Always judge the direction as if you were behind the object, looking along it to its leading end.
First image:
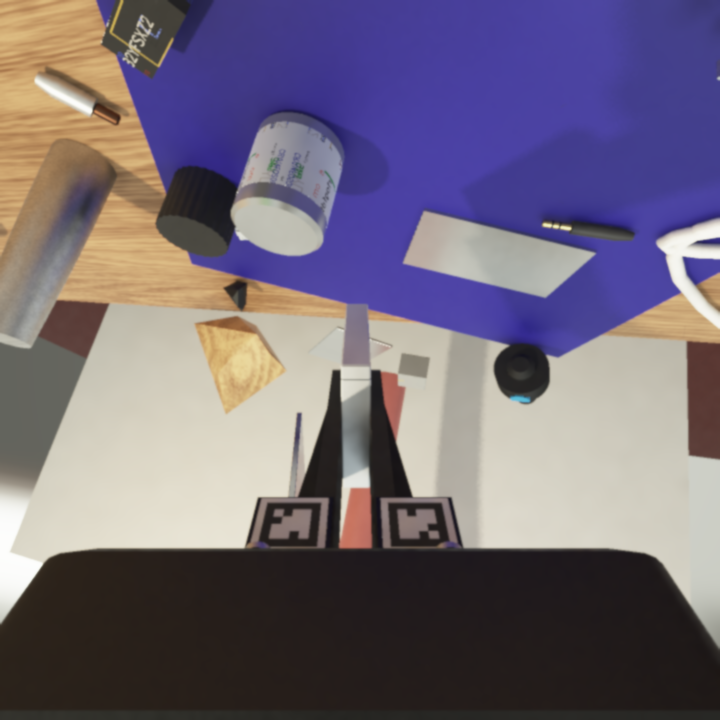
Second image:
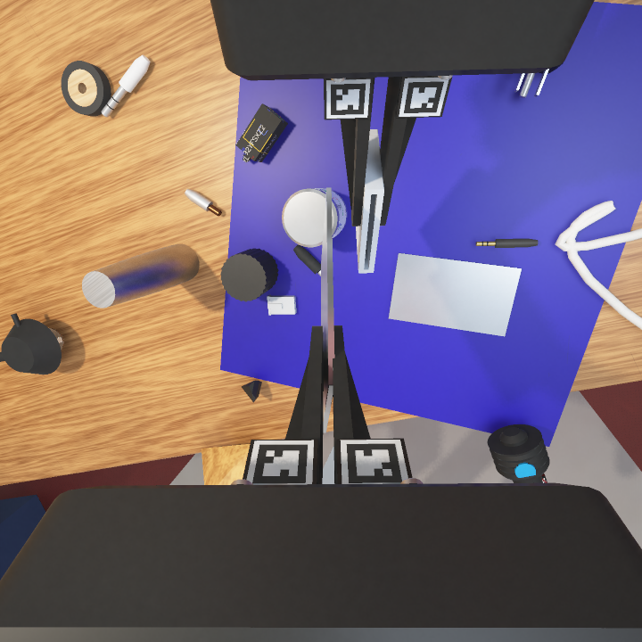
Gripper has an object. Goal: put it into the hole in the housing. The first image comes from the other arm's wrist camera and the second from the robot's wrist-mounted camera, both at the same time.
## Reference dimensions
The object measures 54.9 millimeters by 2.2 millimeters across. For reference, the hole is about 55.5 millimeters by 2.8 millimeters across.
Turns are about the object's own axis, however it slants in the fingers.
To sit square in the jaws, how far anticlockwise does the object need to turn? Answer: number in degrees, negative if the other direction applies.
4

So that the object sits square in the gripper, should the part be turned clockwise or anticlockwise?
Anticlockwise
